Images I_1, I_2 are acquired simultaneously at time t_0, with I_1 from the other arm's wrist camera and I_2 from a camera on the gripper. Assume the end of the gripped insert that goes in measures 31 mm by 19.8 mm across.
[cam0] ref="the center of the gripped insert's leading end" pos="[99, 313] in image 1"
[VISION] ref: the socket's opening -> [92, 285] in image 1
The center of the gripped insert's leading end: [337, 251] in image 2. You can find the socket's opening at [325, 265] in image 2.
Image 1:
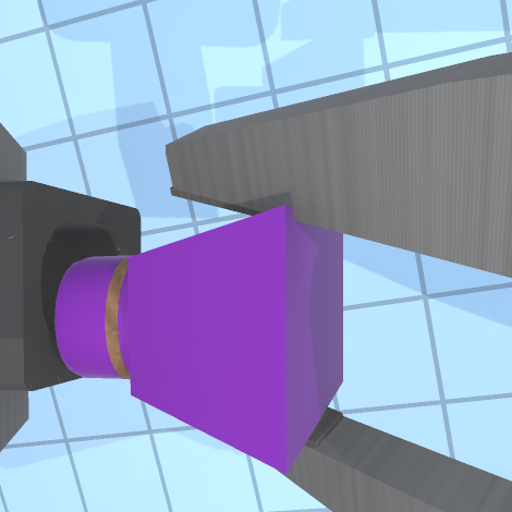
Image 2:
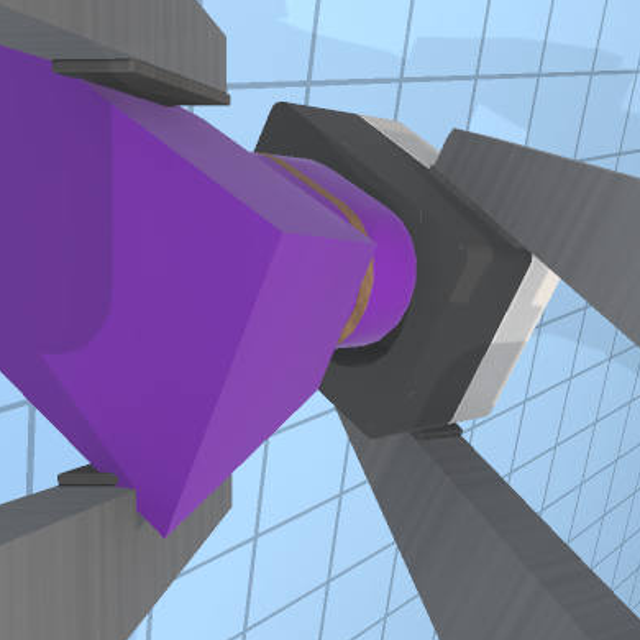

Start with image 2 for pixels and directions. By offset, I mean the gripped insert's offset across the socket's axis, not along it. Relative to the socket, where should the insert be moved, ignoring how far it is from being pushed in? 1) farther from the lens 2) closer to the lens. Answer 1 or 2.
1
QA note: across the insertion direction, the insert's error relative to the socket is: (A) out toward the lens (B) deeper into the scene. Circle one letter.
A
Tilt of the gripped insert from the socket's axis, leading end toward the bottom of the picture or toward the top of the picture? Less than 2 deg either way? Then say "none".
none
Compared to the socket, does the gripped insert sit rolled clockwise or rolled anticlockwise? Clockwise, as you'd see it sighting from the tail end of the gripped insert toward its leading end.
Anticlockwise
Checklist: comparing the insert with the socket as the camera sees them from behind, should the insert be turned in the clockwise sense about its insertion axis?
Yes
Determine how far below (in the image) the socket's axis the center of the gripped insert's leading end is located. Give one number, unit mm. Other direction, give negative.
-2
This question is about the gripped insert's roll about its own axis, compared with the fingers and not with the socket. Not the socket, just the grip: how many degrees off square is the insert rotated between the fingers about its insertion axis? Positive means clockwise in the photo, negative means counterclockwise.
29°
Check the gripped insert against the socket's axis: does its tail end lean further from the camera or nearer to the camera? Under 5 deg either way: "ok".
ok
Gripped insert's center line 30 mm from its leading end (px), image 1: [269, 315]
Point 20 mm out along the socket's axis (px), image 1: [200, 285]
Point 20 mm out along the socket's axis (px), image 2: [202, 266]
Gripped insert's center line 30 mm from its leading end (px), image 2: [133, 246]
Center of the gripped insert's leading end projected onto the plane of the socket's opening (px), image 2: [354, 251]
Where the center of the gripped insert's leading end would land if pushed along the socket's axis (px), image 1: [82, 313]
